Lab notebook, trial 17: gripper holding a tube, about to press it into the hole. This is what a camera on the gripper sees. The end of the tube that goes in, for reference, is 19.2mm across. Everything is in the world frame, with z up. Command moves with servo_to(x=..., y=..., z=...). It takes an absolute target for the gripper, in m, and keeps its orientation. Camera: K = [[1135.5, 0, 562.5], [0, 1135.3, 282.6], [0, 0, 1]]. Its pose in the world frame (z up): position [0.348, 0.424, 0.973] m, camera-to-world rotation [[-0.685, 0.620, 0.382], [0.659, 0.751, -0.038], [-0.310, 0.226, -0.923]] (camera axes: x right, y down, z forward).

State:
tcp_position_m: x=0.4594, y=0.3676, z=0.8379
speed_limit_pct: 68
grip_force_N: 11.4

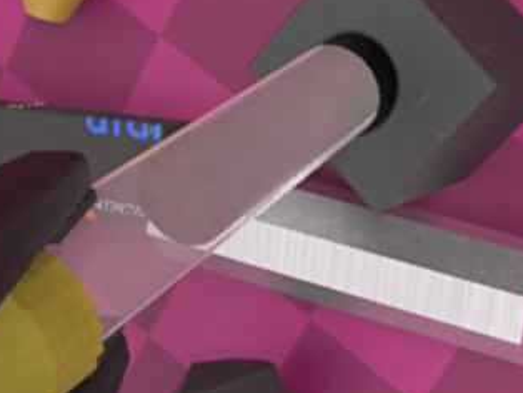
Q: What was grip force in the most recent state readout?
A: 11.4 N
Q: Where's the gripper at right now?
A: x=0.4594, y=0.3676, z=0.8379
